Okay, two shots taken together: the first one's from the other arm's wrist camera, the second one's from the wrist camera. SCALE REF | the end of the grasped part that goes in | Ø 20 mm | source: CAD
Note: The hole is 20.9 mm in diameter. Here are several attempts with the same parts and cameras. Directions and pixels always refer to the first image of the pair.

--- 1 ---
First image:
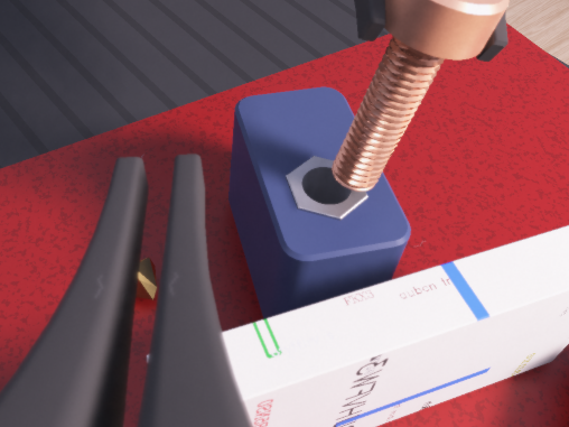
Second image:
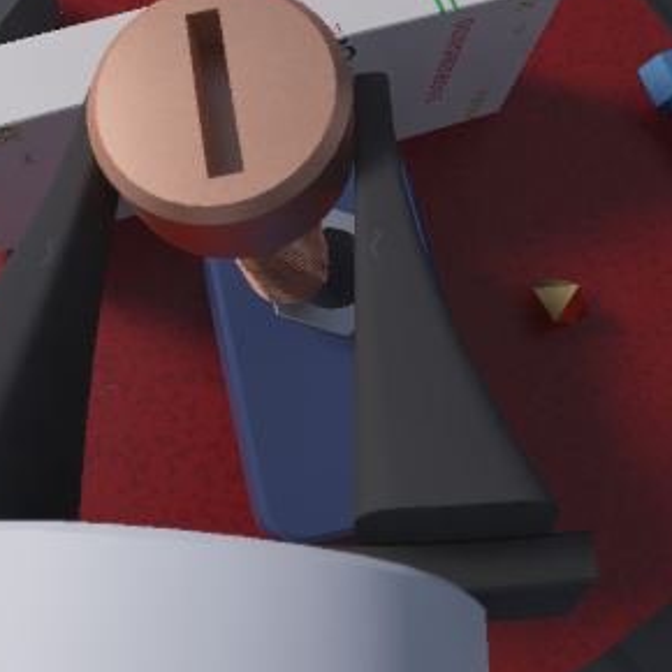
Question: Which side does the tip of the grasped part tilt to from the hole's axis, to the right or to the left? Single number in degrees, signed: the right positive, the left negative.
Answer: -8

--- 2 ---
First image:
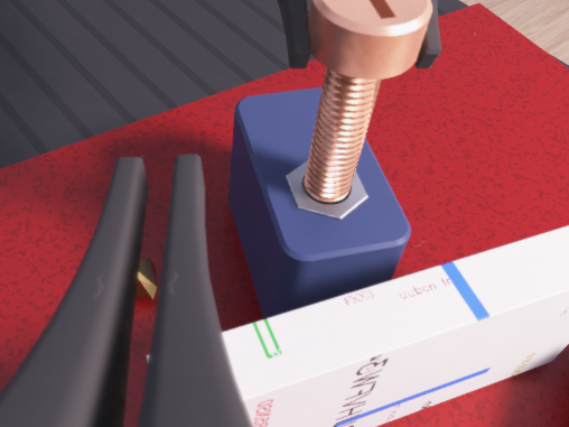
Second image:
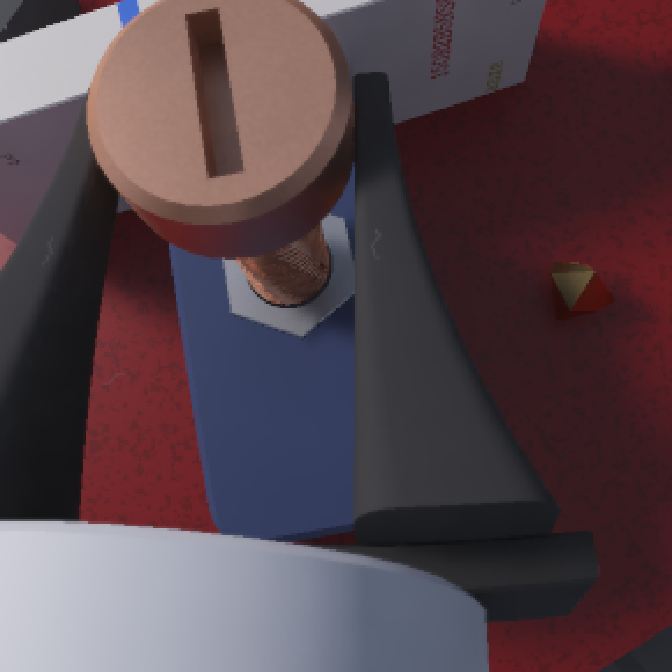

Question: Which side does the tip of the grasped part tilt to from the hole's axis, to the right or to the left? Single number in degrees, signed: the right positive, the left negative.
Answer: 0
